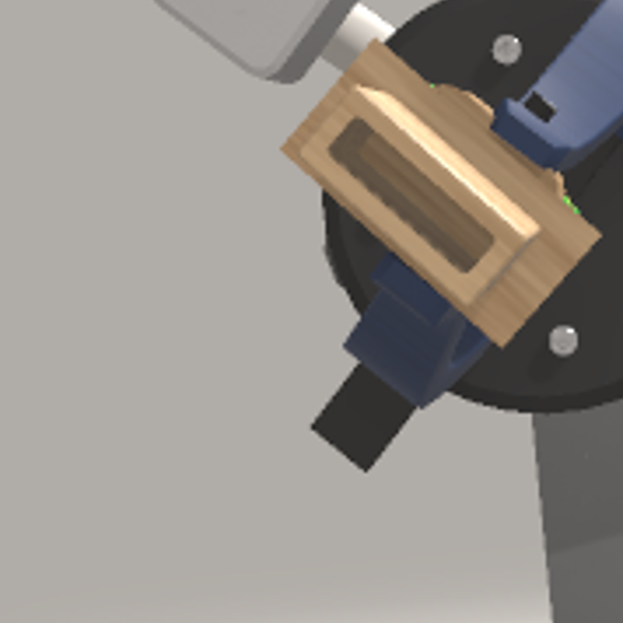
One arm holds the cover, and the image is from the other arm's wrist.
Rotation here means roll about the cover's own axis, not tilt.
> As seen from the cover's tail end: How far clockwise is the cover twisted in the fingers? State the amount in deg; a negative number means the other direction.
-4
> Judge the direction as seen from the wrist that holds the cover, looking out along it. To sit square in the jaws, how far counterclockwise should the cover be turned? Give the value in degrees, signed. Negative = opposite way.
-4
